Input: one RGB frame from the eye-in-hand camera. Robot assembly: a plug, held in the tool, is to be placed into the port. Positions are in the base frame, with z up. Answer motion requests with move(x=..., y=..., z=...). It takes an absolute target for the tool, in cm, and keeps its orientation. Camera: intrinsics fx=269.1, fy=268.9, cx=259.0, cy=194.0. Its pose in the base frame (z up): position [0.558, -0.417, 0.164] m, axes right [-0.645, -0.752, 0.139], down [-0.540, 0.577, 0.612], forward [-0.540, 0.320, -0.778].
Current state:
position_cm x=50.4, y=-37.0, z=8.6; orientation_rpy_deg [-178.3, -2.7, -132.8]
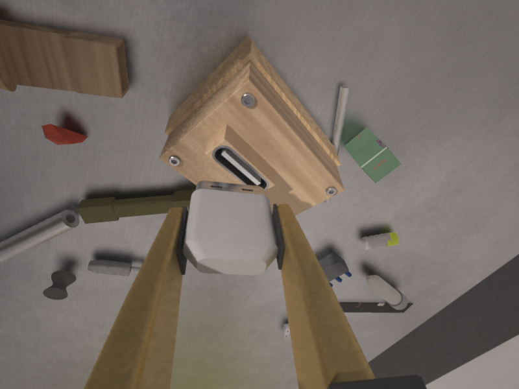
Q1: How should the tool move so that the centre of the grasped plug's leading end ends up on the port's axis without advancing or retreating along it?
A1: move(x=50.4, y=-37.6, z=8.7)

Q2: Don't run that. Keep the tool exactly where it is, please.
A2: move(x=50.4, y=-37.0, z=8.6)
